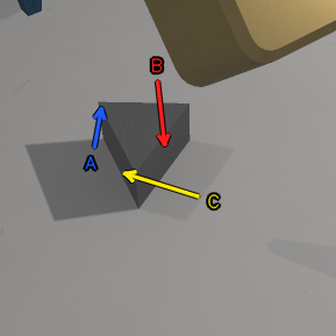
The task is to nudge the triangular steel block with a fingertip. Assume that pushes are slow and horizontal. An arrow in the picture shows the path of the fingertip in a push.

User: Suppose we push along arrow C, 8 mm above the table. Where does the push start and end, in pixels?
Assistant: From [197, 196] to [125, 173]

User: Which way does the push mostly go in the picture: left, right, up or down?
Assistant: left

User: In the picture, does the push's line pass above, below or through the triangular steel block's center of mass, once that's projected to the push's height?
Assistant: Below it

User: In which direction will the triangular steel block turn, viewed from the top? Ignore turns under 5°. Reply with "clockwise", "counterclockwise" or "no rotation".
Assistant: clockwise
